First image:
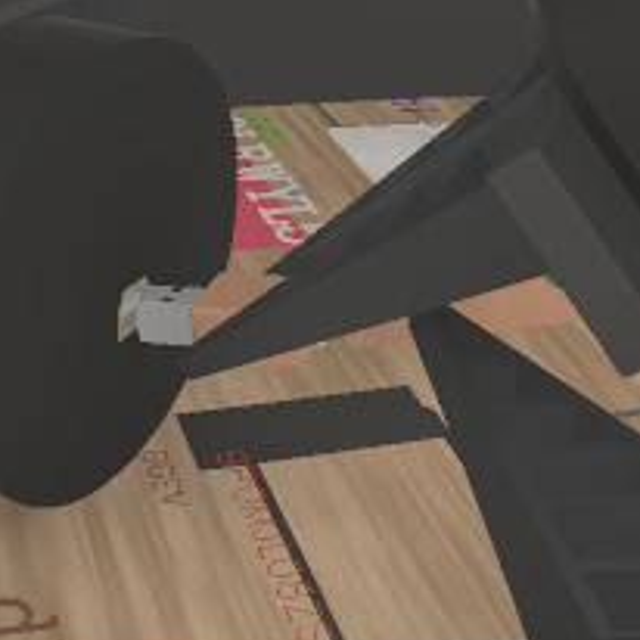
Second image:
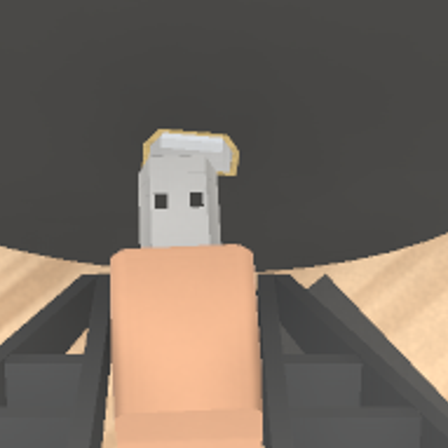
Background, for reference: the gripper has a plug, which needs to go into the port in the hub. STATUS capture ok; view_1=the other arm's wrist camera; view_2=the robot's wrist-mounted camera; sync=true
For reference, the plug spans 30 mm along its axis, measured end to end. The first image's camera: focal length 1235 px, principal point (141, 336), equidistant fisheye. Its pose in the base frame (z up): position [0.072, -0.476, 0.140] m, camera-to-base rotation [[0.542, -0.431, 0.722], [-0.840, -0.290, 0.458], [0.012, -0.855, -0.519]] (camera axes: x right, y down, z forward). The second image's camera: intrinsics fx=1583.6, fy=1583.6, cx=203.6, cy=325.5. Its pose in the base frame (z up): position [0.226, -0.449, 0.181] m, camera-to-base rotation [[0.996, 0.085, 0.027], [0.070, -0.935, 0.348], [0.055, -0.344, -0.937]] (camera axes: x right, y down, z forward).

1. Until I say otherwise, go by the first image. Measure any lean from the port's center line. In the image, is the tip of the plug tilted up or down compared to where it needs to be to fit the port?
down

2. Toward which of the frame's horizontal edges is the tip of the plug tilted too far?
Toward the bottom edge
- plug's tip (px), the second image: (177, 175)
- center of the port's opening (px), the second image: (191, 152)
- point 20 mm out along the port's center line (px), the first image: (235, 340)
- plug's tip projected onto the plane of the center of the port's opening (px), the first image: (130, 306)
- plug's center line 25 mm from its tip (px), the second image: (187, 390)
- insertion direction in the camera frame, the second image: [0.07, -0.93, 0.35]
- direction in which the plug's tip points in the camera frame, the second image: [-0.05, -0.86, 0.52]
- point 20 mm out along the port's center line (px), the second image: (176, 333)

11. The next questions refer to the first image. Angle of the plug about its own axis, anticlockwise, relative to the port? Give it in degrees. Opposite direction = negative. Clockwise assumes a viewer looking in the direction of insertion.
+4
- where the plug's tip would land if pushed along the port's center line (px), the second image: (179, 148)
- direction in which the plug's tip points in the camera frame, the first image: [-0.88, -0.07, 0.47]
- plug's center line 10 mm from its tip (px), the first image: (198, 315)
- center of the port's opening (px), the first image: (134, 306)

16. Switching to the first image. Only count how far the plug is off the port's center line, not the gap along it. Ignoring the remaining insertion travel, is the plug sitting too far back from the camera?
No.

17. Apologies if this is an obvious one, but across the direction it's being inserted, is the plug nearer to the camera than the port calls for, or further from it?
nearer
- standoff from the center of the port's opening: 3.2 mm
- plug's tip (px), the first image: (145, 311)

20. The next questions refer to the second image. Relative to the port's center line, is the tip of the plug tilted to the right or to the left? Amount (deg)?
left, 6°

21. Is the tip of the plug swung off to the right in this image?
No.
